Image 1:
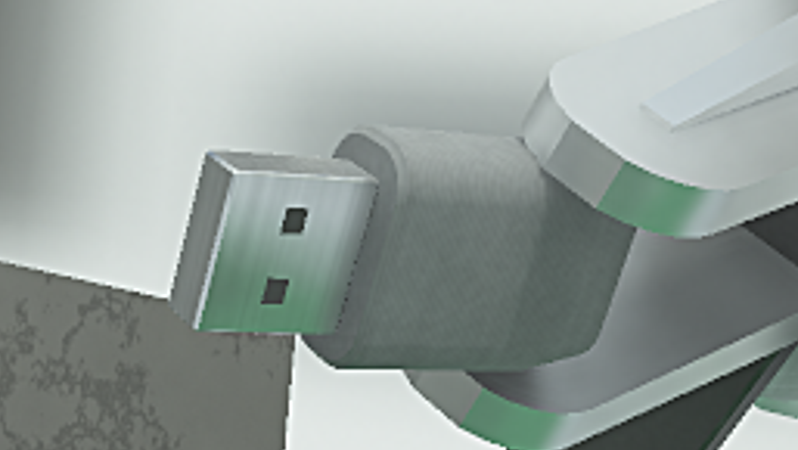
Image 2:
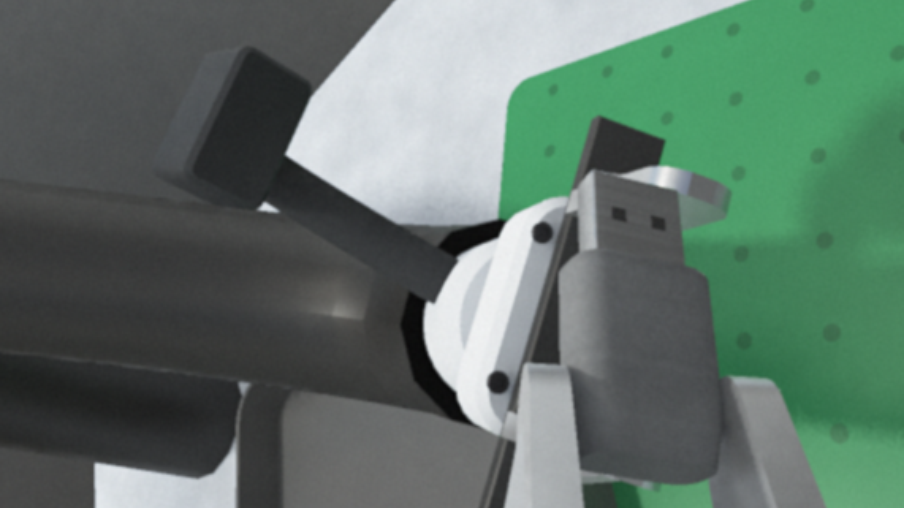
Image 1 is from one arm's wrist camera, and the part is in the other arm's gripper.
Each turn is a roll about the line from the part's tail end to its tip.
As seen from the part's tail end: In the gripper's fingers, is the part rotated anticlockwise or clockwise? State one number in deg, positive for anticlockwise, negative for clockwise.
-17
